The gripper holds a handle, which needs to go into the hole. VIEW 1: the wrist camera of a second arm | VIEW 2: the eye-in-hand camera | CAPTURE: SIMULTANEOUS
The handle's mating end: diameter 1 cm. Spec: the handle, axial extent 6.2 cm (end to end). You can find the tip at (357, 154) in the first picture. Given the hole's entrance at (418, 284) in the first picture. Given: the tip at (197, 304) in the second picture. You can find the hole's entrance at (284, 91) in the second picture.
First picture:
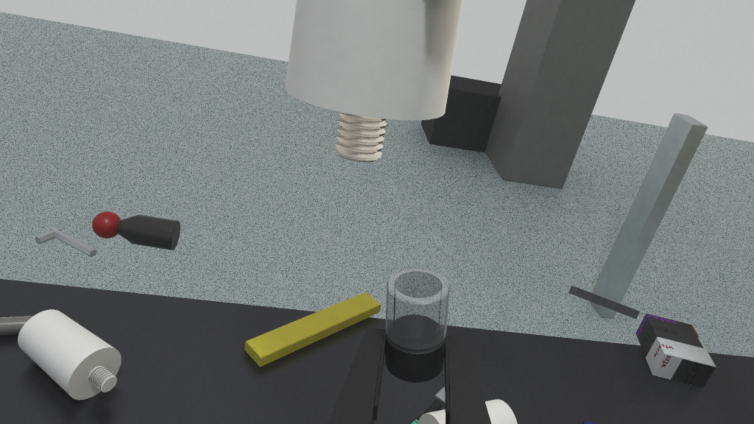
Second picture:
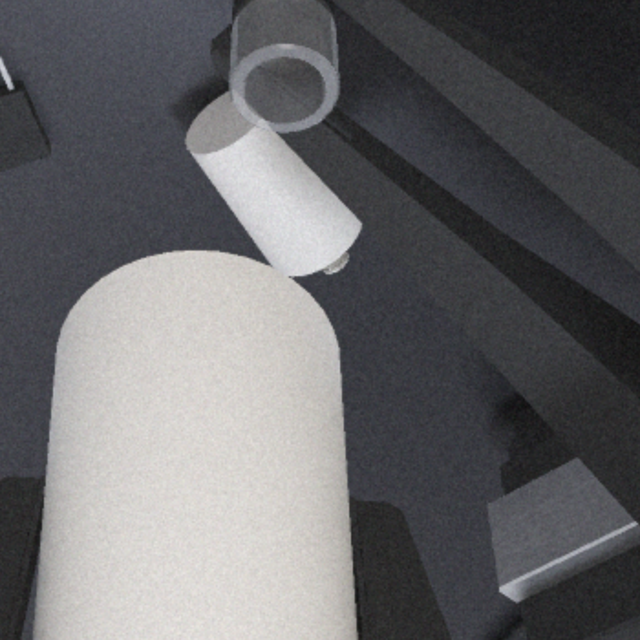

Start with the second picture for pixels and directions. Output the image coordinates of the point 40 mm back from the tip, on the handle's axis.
(195, 557)
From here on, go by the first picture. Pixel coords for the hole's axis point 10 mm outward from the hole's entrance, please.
(420, 245)
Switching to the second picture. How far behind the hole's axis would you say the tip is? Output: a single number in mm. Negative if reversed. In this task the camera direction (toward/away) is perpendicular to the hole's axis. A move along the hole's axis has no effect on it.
9.6
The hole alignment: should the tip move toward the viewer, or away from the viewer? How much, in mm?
Toward, 9.6 mm
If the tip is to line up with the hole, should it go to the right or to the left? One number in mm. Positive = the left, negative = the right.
-10.1
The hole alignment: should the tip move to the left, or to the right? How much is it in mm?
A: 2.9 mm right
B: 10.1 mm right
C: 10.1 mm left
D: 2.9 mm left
B
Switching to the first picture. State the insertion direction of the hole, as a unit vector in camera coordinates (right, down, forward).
[-0.01, 0.90, 0.44]
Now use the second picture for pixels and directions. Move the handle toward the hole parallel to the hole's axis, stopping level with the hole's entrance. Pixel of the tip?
(207, 146)
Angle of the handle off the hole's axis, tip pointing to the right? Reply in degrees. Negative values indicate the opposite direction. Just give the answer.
-2.1
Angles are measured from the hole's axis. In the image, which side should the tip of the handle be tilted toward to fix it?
Right
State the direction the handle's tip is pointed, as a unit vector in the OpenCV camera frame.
[0.06, -0.52, 0.85]
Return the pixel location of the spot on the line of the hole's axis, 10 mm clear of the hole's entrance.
(284, 138)
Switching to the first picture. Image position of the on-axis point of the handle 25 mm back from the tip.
(376, 29)
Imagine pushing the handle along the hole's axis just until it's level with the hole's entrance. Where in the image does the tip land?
(358, 278)
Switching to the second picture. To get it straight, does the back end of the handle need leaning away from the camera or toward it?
Away from the camera
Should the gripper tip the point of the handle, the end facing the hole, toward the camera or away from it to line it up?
Toward the camera
